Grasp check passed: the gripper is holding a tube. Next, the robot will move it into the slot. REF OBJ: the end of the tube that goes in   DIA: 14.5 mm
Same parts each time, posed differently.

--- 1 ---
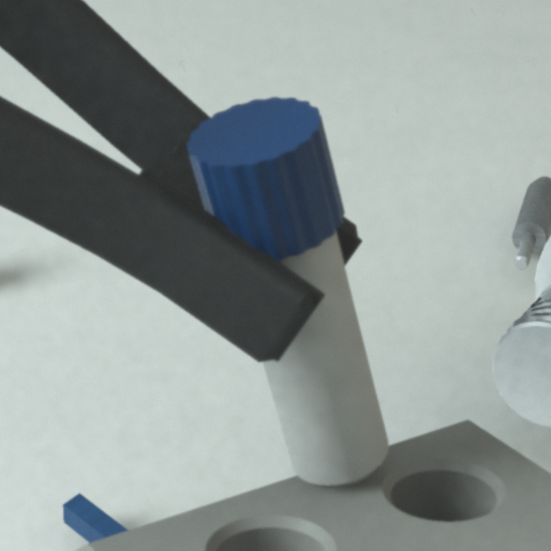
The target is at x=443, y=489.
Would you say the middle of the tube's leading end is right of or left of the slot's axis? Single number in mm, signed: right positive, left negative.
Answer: -15.0
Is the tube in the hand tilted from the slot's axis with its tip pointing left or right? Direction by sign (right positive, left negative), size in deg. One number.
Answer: 13
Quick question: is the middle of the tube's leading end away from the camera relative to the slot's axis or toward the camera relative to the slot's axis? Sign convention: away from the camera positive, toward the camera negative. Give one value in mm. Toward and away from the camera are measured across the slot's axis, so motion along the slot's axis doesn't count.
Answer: 4.0
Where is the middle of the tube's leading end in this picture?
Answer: x=341, y=458
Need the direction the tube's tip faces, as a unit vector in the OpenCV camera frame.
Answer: [0.20, 0.83, 0.52]

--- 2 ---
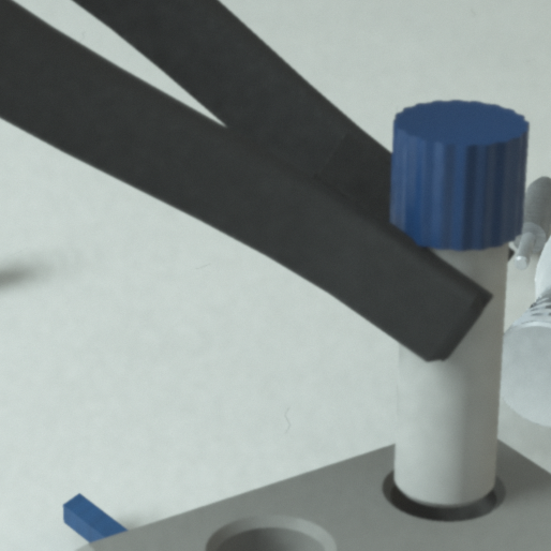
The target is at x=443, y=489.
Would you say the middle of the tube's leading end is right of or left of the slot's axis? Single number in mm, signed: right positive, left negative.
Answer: 0.0
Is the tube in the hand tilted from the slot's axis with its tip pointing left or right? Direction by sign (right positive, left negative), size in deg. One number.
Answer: 0
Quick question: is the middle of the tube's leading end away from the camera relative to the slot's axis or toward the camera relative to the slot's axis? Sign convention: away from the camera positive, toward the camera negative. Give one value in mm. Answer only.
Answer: 0.0
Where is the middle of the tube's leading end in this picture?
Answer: x=444, y=484
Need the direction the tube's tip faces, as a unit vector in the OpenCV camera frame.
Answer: [-0.02, 0.92, 0.40]

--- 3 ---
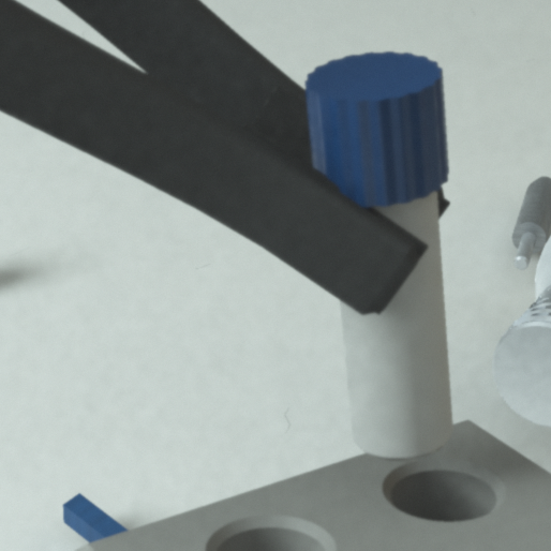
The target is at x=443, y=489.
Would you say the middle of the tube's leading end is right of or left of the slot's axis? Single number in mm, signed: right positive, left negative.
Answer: -6.2
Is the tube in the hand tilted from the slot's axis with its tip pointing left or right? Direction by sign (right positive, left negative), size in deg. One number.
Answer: 6
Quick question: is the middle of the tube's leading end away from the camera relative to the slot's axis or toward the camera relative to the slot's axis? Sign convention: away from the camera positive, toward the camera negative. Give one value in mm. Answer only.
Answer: 1.4
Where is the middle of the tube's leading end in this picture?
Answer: x=403, y=436
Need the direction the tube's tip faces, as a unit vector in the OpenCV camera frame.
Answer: [0.08, 0.90, 0.44]

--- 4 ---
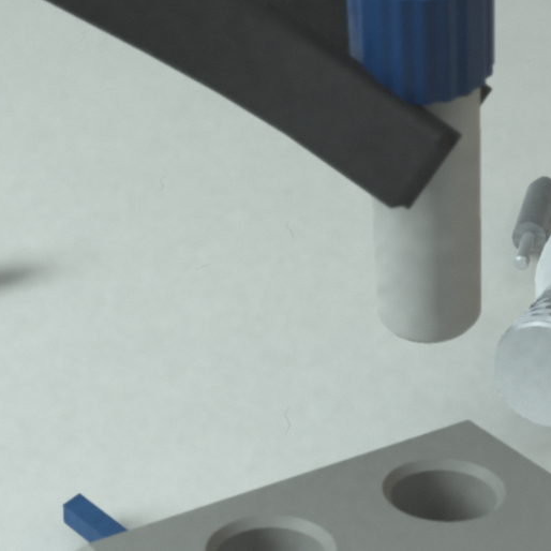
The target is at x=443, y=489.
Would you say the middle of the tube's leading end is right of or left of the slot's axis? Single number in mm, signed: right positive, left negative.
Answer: -3.2
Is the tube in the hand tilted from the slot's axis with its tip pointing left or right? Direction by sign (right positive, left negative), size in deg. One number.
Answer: 3
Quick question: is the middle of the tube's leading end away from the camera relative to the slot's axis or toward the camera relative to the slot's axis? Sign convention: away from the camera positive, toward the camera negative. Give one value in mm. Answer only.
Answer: 0.8
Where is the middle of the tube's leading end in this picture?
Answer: x=429, y=312
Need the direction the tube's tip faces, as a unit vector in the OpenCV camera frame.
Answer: [0.04, 0.79, 0.61]

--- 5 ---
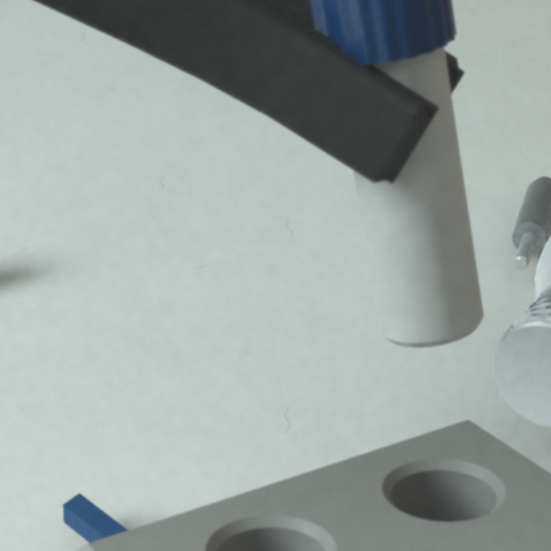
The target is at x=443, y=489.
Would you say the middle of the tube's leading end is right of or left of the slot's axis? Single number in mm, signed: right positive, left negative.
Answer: -2.6
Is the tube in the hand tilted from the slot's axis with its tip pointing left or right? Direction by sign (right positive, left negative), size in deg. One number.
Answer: 11
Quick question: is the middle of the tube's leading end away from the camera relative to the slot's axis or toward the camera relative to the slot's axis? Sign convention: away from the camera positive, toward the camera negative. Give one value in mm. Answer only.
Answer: -2.3
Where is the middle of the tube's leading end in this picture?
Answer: x=432, y=327
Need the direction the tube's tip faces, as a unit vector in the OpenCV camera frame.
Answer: [0.16, 0.92, 0.35]

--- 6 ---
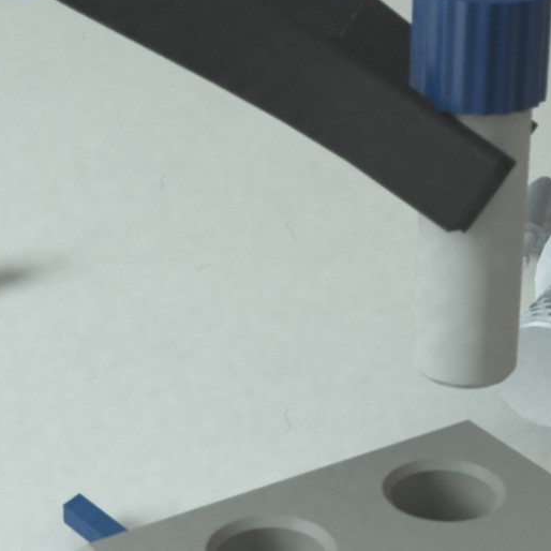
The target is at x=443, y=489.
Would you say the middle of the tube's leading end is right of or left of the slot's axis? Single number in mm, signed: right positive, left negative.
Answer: 2.1
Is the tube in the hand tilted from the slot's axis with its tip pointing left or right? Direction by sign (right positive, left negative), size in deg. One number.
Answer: 0
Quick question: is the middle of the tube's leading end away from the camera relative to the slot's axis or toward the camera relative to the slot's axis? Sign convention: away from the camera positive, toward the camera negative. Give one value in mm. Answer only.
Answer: -0.4
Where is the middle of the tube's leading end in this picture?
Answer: x=464, y=367
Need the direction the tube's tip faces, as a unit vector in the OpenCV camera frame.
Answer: [-0.02, 0.91, 0.41]

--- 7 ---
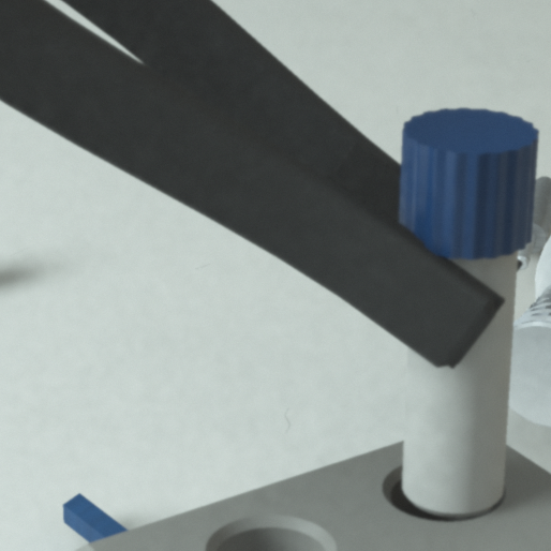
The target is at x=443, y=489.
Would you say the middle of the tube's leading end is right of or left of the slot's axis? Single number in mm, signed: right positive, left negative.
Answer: 1.2
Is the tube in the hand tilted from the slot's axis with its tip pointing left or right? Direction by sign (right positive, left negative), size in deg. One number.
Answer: 0
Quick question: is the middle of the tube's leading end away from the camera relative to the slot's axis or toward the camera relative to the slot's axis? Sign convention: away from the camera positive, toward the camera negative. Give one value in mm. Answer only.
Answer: -1.3
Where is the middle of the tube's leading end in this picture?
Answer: x=452, y=493
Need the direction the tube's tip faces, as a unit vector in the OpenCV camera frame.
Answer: [-0.03, 0.92, 0.40]

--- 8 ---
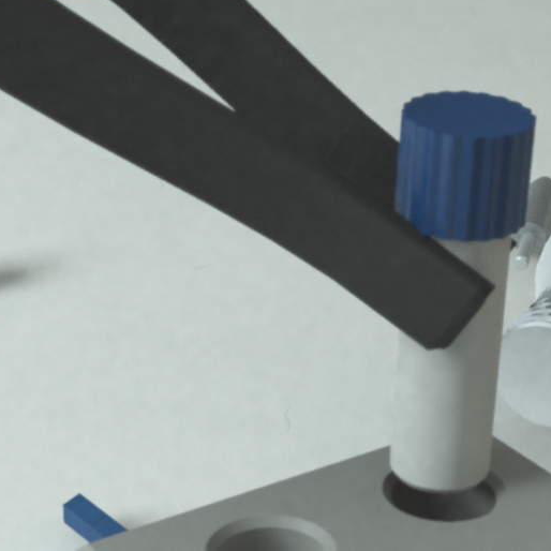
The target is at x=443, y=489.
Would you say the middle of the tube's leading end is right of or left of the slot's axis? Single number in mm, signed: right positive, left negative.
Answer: -0.8
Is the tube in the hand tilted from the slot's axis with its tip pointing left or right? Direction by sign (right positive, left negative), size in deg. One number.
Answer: -2
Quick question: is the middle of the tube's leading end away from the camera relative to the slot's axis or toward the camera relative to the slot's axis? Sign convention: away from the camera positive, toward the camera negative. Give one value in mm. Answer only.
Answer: 3.5
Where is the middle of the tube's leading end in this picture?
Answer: x=438, y=469
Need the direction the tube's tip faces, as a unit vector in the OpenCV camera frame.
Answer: [-0.06, 0.91, 0.41]
